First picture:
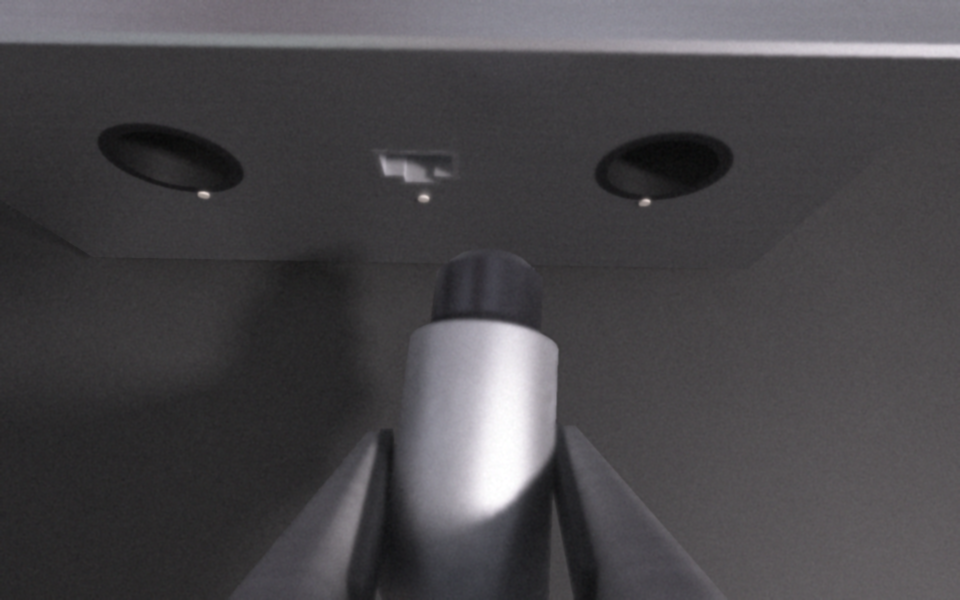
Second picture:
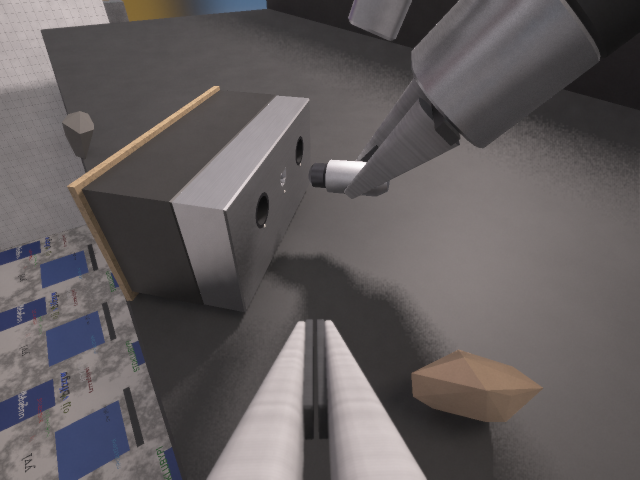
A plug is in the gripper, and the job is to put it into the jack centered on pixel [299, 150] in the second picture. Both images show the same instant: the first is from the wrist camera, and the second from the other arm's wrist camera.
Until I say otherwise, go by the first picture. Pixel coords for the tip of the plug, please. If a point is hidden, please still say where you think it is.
(490, 266)
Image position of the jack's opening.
(662, 169)
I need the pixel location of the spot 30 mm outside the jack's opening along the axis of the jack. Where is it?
(676, 343)
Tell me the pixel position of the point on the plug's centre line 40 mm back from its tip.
(468, 525)
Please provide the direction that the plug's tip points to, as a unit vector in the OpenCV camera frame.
[0.09, -0.91, 0.40]
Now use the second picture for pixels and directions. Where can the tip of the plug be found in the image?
(311, 174)
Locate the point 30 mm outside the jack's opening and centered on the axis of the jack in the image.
(337, 155)
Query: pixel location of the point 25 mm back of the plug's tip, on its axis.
(345, 177)
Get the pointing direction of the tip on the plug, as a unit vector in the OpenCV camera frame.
[-0.95, -0.12, 0.28]
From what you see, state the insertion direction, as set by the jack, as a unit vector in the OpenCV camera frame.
[-0.97, -0.15, 0.18]
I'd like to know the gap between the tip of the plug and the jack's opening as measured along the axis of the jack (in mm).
16.9 mm
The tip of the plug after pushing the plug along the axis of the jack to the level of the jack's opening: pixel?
(288, 172)
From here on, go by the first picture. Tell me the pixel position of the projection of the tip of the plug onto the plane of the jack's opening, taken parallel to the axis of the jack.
(492, 175)
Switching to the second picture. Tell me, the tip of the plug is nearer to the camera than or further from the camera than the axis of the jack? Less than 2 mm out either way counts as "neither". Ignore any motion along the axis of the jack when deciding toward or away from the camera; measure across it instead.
Nearer
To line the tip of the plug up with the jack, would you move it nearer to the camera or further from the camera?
Further
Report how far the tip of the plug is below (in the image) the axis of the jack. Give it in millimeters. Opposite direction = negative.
16.4
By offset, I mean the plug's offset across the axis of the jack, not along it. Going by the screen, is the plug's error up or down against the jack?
The error is down on the screen.
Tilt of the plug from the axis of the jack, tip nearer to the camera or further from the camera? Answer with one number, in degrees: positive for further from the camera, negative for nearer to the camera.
6
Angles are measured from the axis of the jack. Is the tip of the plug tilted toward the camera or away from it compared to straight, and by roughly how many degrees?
Away from the camera, 6°
